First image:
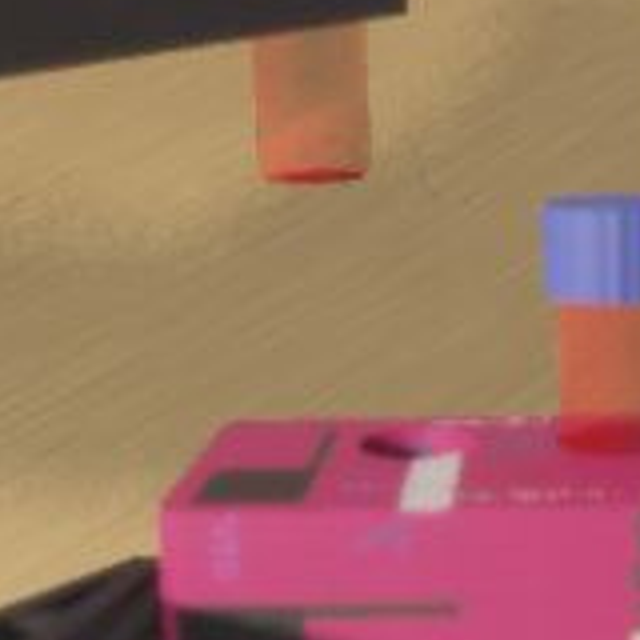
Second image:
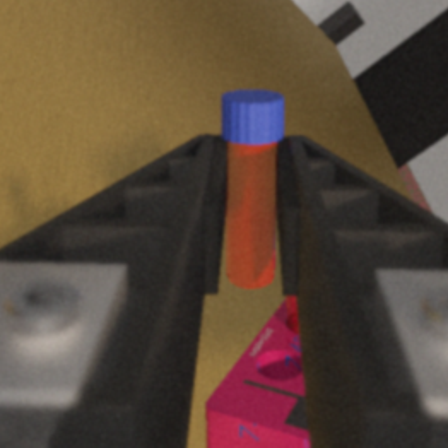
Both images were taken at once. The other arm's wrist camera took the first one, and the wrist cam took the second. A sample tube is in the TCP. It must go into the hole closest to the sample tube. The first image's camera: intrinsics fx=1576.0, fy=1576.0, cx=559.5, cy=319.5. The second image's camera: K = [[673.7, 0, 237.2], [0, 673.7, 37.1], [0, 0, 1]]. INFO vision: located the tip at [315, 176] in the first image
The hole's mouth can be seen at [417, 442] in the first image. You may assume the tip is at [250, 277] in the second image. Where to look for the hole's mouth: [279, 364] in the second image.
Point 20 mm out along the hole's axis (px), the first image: [409, 208]
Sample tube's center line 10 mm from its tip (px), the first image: [309, 55]
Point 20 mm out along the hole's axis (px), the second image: [278, 273]
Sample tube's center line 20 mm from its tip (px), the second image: [251, 178]
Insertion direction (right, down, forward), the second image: [0.02, 0.99, 0.14]
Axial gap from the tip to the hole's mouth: 22 mm
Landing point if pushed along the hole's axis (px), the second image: [252, 384]
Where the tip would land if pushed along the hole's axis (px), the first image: [326, 436]
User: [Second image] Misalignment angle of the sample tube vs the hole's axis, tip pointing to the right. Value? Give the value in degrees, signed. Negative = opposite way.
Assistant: -2
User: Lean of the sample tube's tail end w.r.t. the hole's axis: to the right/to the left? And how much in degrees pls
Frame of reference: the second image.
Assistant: Right, 2 degrees
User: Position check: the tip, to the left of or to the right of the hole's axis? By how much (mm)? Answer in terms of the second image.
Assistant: Left, 6 mm
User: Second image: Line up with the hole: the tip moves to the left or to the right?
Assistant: Right
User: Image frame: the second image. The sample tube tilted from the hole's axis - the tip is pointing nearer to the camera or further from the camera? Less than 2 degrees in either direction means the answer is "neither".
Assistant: neither
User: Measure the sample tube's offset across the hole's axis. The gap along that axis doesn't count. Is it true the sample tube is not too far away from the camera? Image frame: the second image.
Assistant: Yes
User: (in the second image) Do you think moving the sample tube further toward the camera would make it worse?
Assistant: Yes
